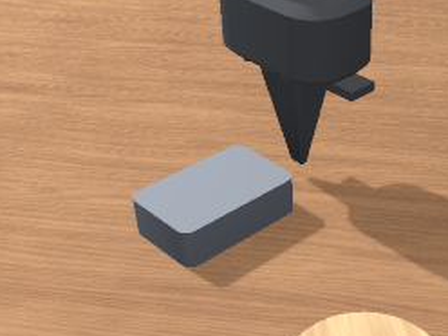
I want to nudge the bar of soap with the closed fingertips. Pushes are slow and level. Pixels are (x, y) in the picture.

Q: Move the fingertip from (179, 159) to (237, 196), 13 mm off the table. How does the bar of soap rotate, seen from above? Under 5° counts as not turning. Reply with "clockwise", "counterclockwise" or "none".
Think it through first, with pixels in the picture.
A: In the picture, it goes mostly right.
The center of mass is at (215, 202).
The push's line passes above the center of mass.
Pushing right, above the center of mass, turns it clockwise.
Answer: clockwise
